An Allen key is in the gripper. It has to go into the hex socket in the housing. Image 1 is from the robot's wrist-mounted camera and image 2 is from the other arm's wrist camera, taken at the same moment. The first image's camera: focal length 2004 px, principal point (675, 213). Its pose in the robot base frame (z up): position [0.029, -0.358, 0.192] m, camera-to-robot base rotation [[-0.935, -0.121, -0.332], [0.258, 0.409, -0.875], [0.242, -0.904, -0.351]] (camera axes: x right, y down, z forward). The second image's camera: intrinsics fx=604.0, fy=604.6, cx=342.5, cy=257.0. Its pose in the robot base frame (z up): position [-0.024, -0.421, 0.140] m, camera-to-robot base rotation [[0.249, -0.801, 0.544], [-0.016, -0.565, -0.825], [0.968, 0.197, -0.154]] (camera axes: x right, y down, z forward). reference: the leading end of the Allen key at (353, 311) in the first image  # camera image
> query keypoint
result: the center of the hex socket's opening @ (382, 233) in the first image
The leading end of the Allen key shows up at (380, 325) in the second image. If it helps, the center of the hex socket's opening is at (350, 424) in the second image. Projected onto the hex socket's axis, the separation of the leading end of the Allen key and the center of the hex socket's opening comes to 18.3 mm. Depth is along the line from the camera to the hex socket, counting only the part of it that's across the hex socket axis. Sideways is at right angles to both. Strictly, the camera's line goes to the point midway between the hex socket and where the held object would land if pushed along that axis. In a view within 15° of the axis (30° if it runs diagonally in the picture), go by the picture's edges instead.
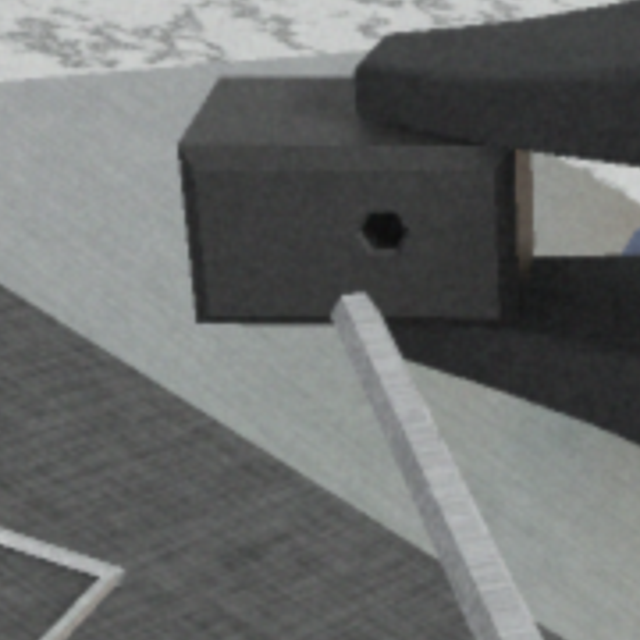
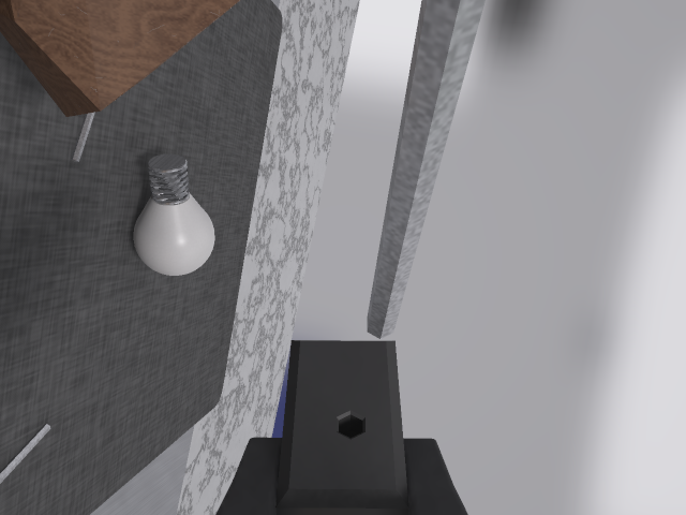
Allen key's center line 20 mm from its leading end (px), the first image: (420, 452)
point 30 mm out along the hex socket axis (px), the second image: (354, 227)
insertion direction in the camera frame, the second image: [0.00, 0.76, 0.64]
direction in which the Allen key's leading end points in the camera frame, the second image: [-0.04, 0.50, 0.86]
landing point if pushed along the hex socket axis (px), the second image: (373, 431)
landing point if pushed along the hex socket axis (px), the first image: (392, 199)

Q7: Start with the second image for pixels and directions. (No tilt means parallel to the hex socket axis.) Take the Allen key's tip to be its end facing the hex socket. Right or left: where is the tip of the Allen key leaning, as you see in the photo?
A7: left

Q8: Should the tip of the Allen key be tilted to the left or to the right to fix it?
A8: The tip should be tilted to the right.

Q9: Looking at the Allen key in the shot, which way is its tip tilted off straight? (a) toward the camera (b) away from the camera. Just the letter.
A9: b

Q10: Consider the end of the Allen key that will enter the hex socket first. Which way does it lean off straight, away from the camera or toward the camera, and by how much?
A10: Away from the camera, 20°

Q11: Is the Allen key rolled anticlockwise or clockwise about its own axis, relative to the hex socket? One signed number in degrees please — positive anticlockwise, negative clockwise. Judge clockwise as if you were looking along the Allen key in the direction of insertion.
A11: 0

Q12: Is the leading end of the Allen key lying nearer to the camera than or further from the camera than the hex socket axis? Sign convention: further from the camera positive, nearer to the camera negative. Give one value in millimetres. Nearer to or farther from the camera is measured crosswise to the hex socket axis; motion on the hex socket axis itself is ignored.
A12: -0.8

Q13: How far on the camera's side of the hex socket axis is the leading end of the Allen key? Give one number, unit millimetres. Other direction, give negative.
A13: 0.8
